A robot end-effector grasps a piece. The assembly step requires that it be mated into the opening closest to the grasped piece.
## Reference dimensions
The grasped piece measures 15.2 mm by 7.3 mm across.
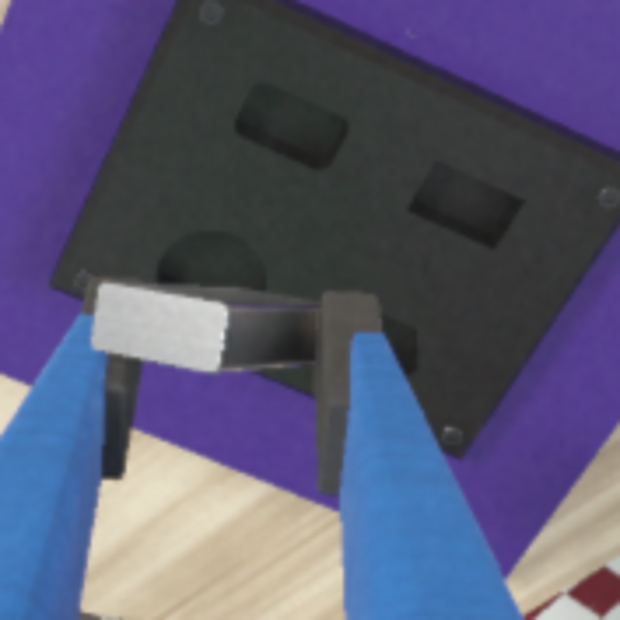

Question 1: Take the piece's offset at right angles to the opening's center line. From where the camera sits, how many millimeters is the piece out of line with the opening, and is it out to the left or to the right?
1.1 mm, to the left
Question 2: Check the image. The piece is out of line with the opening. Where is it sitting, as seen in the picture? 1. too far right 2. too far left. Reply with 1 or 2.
2
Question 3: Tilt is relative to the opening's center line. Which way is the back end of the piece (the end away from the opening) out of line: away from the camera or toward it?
Toward it
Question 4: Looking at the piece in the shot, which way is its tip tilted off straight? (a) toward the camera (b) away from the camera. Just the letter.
b
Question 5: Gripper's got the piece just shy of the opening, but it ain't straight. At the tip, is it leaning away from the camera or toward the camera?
Away
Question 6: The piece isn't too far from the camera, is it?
No, it isn't.
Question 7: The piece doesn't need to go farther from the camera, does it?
Yes, it does.
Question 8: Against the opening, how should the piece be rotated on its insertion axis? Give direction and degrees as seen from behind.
Clockwise 22°
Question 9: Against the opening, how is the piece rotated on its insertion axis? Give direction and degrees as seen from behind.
Anticlockwise 22°
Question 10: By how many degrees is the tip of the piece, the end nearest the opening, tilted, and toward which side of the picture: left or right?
21° to the right
